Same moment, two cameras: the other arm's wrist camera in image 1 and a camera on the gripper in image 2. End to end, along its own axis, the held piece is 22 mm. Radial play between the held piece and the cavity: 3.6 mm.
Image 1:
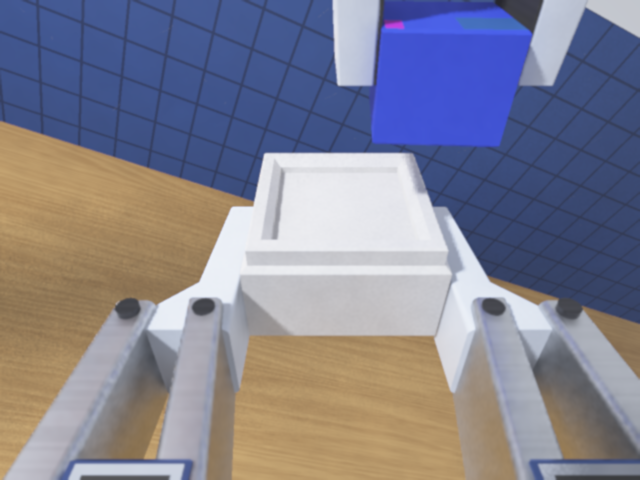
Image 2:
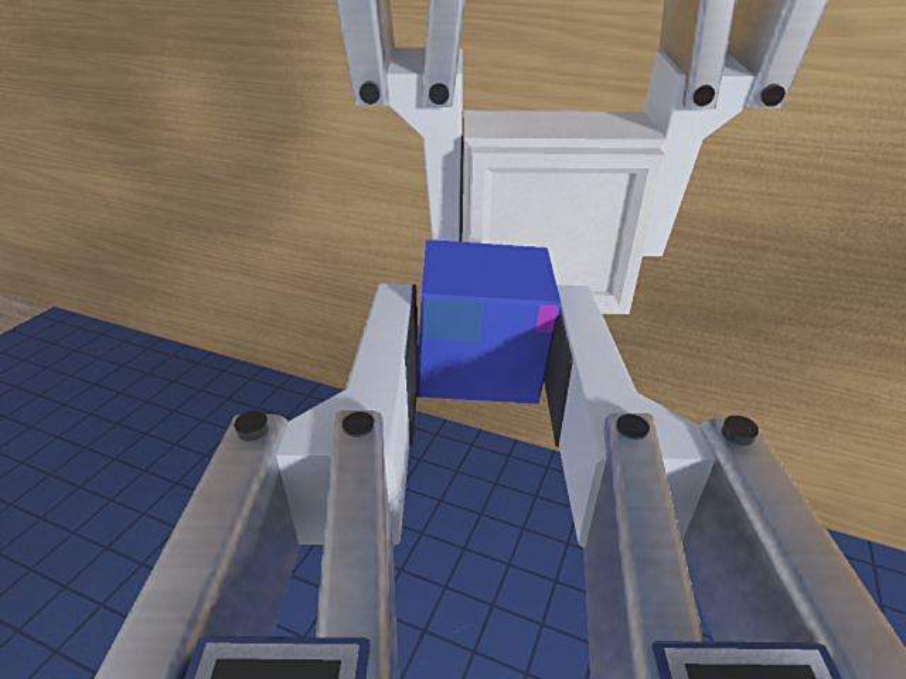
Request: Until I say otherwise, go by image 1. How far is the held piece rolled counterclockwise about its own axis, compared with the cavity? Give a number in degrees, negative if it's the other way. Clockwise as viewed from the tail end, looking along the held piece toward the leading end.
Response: -4
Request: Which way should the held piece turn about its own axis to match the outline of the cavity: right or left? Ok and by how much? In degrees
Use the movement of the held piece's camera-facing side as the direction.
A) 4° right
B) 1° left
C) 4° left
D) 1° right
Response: A
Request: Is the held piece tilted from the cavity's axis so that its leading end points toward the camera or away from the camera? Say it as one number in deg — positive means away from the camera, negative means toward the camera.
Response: 0
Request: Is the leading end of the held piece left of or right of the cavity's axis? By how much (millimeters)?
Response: right, 18.0 mm
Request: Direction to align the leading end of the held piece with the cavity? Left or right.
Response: left
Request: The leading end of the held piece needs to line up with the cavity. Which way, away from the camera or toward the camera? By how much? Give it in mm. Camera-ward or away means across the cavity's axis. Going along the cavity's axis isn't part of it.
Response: toward, 7.1 mm
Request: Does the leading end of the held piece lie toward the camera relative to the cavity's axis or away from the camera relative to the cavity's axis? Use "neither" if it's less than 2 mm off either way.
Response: away
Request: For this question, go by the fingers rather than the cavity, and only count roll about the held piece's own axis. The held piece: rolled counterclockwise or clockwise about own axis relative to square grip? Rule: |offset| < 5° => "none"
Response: none
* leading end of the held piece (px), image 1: [426, 121]
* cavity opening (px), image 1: [342, 193]
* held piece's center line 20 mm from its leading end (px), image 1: [443, 24]
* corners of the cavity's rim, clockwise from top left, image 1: [280, 161], [398, 161], [421, 234], [270, 234]
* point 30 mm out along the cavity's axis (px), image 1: [347, 68]
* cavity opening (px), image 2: [557, 241]
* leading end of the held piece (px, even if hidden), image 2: [480, 293]
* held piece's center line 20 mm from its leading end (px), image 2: [484, 348]
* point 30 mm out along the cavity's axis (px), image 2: [577, 312]
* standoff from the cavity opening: 17.1 mm
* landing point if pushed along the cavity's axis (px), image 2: [478, 255]
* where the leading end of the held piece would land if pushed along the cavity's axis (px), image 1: [415, 184]
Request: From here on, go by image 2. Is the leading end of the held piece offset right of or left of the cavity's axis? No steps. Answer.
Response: left
